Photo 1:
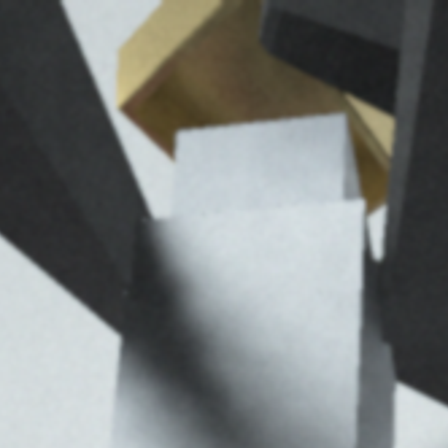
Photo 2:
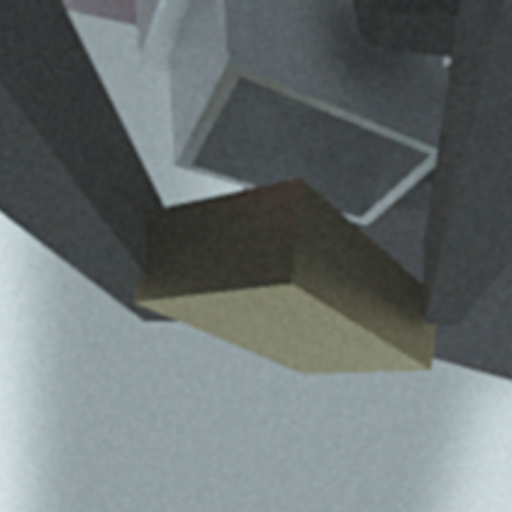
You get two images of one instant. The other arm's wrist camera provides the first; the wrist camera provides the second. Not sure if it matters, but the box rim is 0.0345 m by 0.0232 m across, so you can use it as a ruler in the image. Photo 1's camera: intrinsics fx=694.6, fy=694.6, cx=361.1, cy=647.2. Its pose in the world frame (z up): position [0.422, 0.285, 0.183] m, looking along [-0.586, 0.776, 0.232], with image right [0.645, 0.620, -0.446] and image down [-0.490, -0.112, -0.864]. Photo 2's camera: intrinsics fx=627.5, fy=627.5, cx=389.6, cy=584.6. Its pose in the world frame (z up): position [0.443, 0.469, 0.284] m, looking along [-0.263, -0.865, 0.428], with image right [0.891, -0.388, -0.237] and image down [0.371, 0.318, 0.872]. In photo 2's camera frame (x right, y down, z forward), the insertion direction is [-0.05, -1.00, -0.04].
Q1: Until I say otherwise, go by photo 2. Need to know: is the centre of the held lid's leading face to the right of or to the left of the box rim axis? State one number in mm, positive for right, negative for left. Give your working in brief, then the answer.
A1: Leading end at (305, 258), box rim at (311, 160)
Gap along the axis ≈ 13.2 mm
Pushed straight on, it lands at (301, 172)
Its miss has a component of 10.4 px left
Scale that way ≈ 6.54 px/mm
Offset = 10.4 / 6.54 = 1.6 mm
Answer: -1.6
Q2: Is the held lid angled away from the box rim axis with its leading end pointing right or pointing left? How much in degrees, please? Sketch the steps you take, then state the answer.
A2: Leading end at (305, 258)
10 mm back along its center line: (300, 323)
If it were straight, that would be at (309, 322)
The difference has a component of 9.1 px left
At about 6.36 px/mm, that's 9.1 / 6.36 = 1.4 mm
Its rear end leans asin(1.4 / 10) = 8° that way, so its leading end points right
Answer: 8° right
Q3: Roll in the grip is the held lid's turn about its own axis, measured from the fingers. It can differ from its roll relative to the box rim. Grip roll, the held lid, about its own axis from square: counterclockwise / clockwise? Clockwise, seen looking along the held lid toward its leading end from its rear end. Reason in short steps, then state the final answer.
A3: Across its leading end, its midline runs from (238, 267) to (383, 247)
Square in the fingers, that would run from (215, 246) to (395, 269)
So it's rolled about 31° counterclockwise
Answer: Counterclockwise
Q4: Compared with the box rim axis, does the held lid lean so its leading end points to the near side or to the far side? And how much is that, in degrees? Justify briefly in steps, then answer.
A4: Leading end at (305, 258)
10 mm back along its center line: (300, 323)
If it were straight, that would be at (309, 322)
The difference has a component of 1.7 px to the far side
At about 2.4 px/mm, that's 1.7 / 2.4 = 0.7 mm
Its rear end leans asin(0.7 / 10) = 4° that way, so its leading end points to the near side
Answer: 4° to the near side
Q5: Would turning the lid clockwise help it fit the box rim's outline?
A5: No.
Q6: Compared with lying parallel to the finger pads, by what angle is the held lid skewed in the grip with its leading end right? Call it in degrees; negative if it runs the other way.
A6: +6
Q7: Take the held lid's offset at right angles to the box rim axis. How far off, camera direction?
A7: 3.0 mm too far from the camera.
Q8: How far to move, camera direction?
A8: 3.0 mm toward the camera.
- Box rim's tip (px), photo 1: (291, 222)
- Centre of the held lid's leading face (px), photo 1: (275, 152)
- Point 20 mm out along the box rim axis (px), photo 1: (297, 114)
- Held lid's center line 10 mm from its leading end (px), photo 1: (272, 106)
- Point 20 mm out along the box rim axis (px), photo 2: (318, 294)
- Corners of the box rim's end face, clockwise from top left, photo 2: (227, 61), (448, 154), (366, 225), (174, 166)
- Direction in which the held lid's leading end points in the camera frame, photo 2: [0.10, -0.99, -0.10]
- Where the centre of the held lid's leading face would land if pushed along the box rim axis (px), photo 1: (270, 224)
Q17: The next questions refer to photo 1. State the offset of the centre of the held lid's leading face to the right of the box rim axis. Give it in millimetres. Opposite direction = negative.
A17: -3.2
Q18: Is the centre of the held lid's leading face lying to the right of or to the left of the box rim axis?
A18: Left
